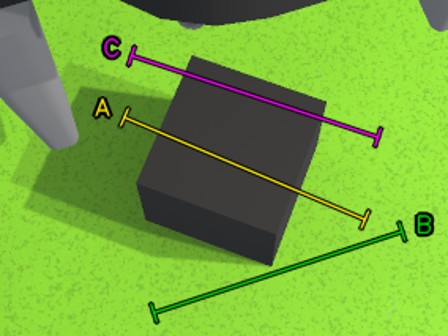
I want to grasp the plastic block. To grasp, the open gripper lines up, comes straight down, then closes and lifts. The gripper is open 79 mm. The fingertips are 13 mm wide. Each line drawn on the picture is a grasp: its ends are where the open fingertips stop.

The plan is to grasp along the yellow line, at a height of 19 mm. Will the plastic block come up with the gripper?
Yes.
